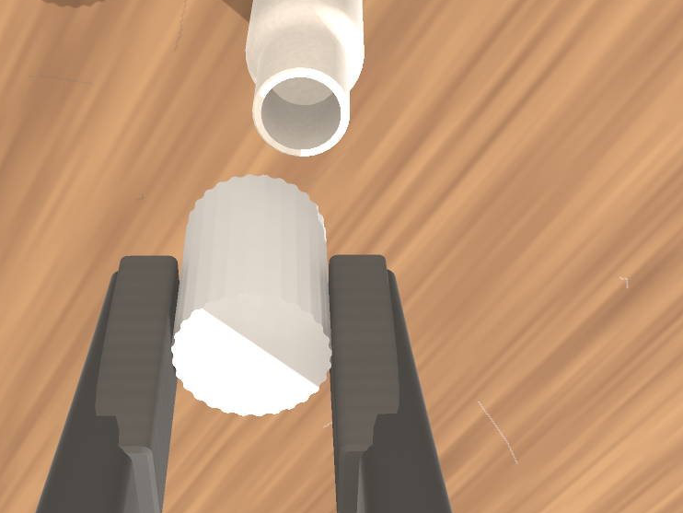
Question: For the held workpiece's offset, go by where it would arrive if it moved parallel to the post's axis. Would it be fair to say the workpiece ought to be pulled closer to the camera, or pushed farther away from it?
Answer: pulled

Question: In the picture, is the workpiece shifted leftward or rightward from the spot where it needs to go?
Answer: It's shifted leftward.

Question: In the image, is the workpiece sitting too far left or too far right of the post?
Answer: Left

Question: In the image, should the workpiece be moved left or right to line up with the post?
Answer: Right

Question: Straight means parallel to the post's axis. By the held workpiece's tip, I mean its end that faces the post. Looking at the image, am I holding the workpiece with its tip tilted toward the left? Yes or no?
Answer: Yes

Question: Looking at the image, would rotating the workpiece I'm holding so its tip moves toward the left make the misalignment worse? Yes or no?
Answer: Yes

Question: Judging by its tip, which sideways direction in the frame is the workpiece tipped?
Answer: Left
